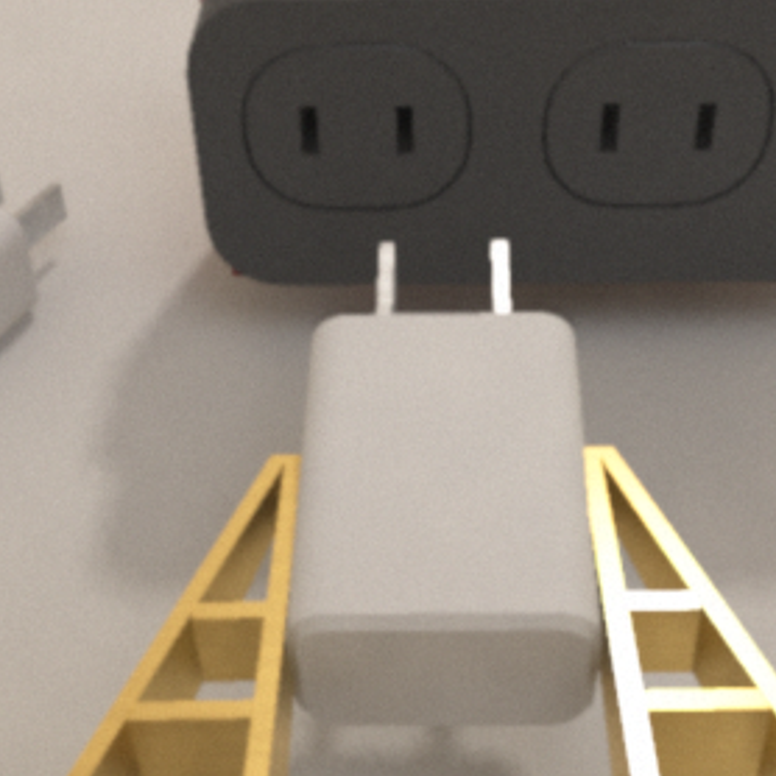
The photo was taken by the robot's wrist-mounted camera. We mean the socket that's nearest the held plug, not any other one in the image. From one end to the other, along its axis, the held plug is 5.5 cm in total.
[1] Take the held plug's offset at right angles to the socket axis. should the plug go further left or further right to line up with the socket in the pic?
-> further left
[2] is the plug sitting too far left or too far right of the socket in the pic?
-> too far right
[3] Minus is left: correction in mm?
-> -10.9 mm
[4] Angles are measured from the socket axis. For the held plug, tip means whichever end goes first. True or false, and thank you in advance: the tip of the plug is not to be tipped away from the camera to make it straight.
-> False
